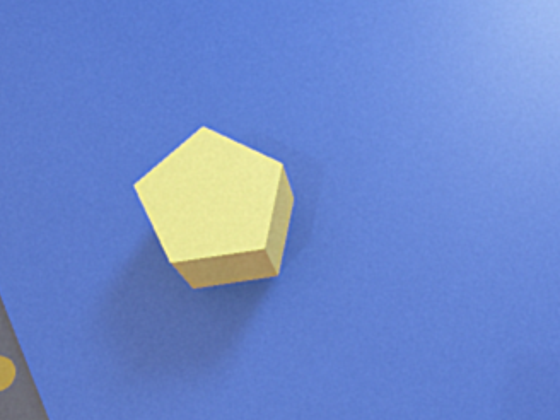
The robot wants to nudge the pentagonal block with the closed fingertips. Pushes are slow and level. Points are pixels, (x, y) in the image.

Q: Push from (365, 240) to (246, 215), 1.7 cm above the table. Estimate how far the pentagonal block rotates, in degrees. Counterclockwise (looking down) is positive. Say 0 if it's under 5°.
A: 0
